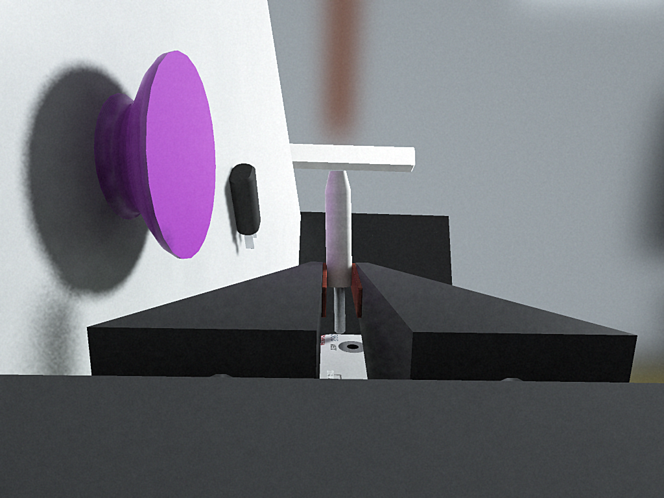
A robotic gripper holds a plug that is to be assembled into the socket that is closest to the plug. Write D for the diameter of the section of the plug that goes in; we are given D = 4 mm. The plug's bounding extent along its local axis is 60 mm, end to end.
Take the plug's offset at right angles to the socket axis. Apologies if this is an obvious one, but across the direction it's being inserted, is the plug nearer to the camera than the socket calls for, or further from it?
further

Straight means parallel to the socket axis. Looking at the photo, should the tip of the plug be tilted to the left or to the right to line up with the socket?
To the left.

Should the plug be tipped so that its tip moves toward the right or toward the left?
Its tip should move toward the left.

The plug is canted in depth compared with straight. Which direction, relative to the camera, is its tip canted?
Toward the camera

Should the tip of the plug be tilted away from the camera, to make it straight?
Yes

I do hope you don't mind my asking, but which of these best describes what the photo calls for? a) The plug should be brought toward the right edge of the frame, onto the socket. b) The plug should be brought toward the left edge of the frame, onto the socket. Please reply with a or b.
a
